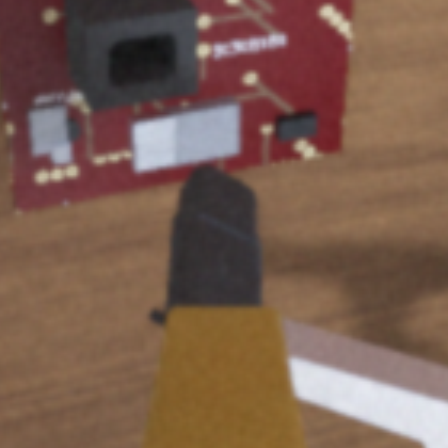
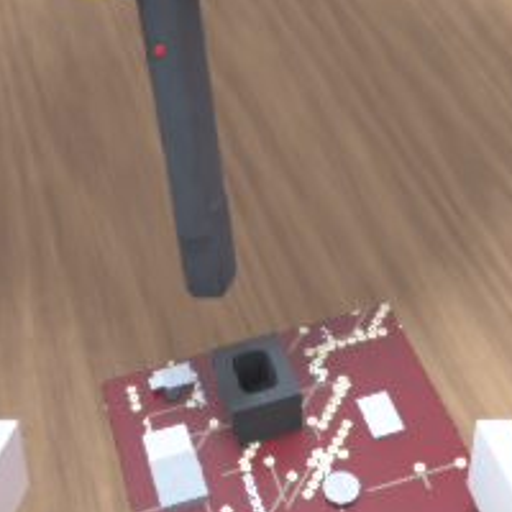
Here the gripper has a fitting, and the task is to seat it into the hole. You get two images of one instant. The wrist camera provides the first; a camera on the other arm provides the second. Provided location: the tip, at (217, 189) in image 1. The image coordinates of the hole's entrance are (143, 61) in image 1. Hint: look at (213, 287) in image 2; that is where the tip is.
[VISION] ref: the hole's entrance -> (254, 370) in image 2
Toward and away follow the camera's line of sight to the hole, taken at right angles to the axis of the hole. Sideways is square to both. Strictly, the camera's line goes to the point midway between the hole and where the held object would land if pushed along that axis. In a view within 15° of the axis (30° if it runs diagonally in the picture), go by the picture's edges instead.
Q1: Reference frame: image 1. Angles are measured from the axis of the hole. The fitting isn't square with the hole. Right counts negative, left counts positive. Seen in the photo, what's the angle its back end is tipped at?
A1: 16.7°

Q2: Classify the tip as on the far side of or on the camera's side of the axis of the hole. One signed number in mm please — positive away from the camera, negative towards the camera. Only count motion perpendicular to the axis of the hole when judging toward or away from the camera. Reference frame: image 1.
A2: 6

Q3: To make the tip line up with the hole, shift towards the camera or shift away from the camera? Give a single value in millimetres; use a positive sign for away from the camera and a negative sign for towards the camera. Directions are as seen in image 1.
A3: -6

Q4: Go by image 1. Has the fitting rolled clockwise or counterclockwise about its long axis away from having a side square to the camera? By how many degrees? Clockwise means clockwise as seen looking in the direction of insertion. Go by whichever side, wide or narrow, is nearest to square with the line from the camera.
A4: clockwise, 29.7 degrees

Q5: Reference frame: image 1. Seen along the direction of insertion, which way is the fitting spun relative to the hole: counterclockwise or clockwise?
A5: It's spun clockwise.

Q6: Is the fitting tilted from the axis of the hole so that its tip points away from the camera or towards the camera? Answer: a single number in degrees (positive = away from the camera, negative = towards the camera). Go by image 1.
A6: 12.7

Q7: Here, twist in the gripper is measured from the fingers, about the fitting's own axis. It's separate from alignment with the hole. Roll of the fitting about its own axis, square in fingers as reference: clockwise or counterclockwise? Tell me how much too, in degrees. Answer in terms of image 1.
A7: clockwise, 31.3 degrees
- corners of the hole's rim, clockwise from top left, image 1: (108, 43), (176, 32), (177, 78), (110, 89)
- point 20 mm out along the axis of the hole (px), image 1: (193, 138)
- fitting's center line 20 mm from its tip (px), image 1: (215, 282)
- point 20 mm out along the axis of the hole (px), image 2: (246, 288)
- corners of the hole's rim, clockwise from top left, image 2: (229, 356), (264, 346), (280, 385), (244, 395)
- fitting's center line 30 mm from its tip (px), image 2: (178, 65)
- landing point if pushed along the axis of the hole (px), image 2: (228, 386)
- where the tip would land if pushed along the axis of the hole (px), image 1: (157, 95)

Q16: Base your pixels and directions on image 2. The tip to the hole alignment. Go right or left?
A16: right

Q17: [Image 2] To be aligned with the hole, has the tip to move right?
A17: yes
